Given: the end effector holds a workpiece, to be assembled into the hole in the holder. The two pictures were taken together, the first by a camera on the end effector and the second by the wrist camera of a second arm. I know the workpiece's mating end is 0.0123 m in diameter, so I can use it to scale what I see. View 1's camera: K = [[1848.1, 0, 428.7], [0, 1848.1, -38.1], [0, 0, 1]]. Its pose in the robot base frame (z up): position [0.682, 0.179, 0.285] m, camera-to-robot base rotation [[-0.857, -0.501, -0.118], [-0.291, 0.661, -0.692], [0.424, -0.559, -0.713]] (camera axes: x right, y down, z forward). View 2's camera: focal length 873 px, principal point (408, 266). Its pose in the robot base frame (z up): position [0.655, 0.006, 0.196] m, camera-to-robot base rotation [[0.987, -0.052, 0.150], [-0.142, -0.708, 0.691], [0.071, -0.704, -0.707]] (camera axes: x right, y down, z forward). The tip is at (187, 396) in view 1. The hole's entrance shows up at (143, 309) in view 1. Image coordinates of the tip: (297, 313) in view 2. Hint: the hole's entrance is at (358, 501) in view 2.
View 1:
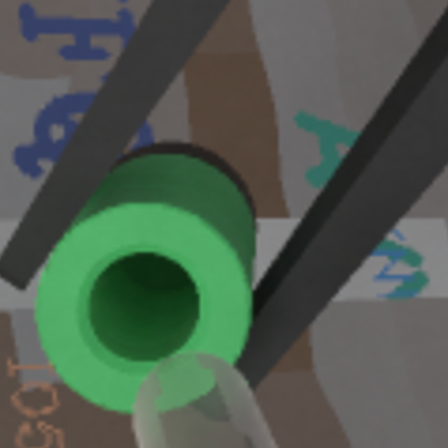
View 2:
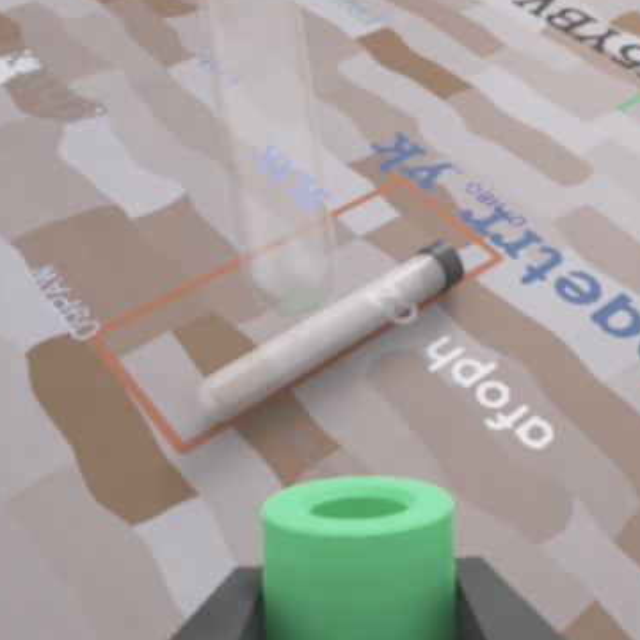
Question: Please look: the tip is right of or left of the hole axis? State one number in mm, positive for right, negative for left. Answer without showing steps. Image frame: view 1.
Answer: 6
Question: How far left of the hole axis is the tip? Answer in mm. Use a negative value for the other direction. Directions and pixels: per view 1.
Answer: -6
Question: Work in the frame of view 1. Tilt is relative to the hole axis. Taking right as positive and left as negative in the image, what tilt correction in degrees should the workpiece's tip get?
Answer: 8°
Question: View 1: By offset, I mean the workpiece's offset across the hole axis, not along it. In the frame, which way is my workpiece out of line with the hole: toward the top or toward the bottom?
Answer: bottom
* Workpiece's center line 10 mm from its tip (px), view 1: (197, 424)
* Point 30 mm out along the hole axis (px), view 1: (121, 376)
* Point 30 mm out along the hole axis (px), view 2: (353, 275)
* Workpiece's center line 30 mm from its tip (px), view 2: (261, 81)
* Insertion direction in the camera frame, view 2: [0.02, 1.00, 0.02]
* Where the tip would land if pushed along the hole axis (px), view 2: (302, 505)
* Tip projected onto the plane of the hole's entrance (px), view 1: (198, 337)
